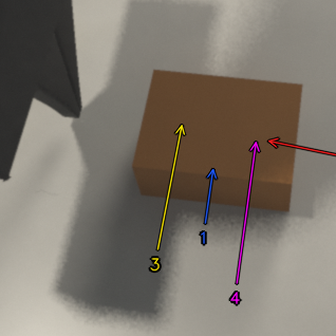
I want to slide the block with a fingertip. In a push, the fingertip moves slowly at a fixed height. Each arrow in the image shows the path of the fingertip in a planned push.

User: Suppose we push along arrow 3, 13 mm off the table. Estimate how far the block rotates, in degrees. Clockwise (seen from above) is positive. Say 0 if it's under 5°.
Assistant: 42
